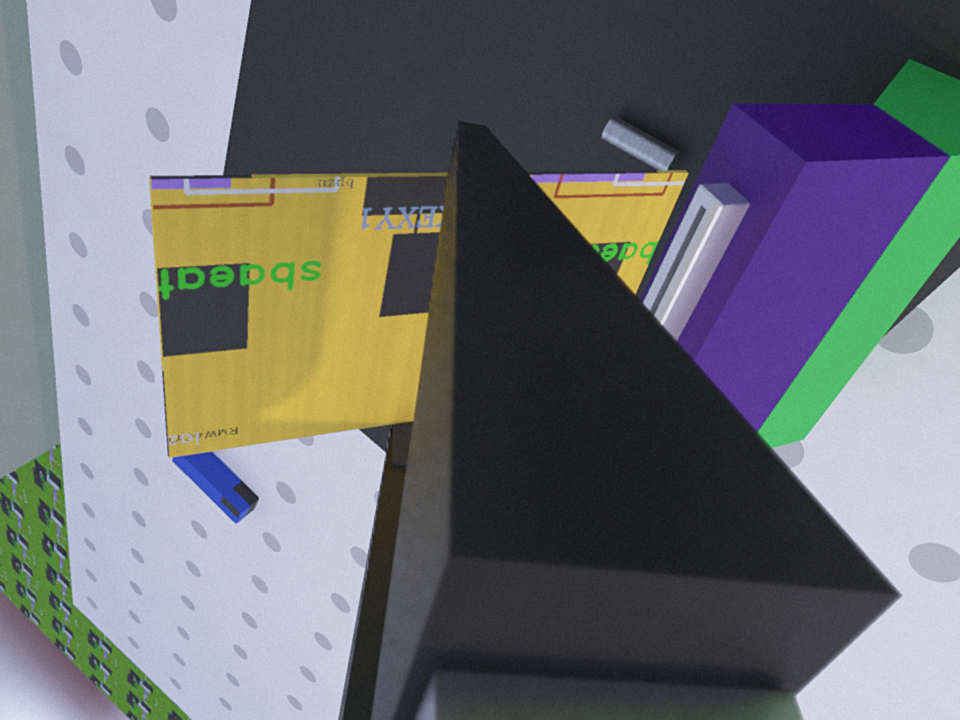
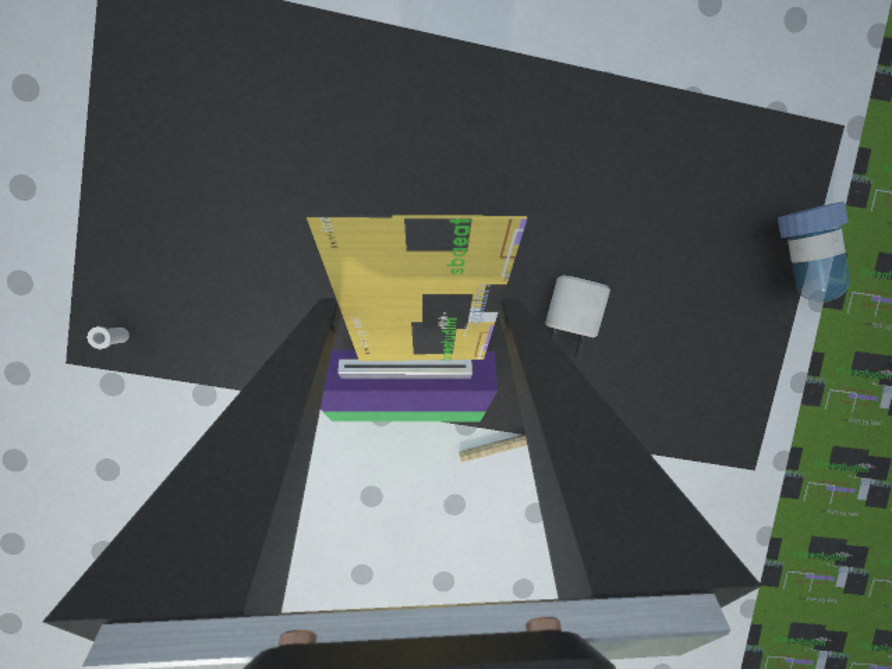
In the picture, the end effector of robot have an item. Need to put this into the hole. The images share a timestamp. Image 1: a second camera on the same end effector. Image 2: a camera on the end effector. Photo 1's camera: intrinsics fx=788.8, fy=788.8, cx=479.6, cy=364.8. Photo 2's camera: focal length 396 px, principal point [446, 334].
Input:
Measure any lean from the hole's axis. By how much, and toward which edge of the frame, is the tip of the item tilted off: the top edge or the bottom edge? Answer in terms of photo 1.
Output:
2° toward the bottom edge

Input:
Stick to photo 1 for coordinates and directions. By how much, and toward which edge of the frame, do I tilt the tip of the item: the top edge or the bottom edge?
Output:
2° toward the top edge

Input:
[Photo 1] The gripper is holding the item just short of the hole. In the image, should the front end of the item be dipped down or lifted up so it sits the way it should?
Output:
up

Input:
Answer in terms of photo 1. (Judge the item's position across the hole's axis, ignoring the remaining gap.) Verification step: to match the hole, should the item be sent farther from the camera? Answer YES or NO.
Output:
YES

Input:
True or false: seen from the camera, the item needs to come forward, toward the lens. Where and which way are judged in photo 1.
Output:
False

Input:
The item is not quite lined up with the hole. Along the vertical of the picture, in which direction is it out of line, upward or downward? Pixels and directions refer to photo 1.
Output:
Upward

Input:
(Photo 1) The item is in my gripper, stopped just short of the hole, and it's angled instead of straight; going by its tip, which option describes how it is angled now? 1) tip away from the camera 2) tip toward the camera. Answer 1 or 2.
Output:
2
